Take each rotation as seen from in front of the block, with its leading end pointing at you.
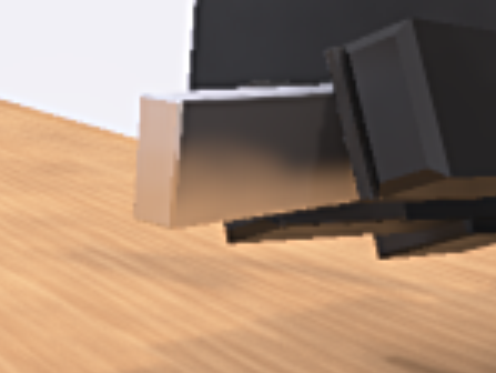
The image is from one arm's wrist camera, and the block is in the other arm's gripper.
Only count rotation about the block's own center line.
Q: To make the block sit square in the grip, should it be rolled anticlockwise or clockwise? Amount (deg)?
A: Anticlockwise, 24°
